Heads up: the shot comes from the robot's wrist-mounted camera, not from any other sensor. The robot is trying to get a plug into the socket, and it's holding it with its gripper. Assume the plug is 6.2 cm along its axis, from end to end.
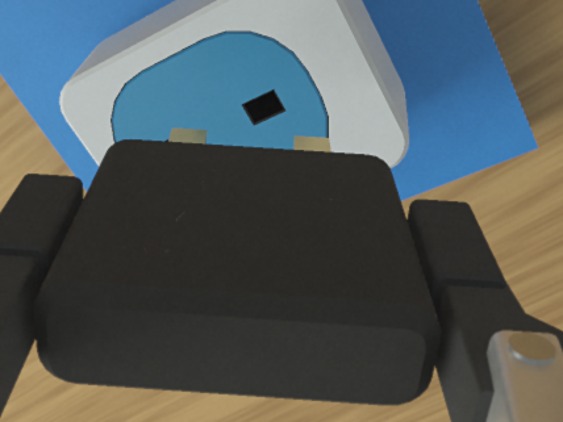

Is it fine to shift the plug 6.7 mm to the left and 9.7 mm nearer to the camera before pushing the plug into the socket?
No. That move goes the wrong way. Tilt the plug's rear end 4.1° to the left and 5.8° further from the camera, pivoting on its tip. Twist it 32.5° anticlockwise, as seen from its rear end. Shift the plug 6.7 mm to the left and 9.7 mm further from the camera. Then guide it straight in.
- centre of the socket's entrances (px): (217, 129)
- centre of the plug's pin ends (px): (249, 142)
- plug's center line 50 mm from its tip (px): (238, 296)
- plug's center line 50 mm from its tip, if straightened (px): (200, 319)
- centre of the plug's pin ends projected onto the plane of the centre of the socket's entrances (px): (262, 98)
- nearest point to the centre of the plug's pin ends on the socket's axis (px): (201, 174)
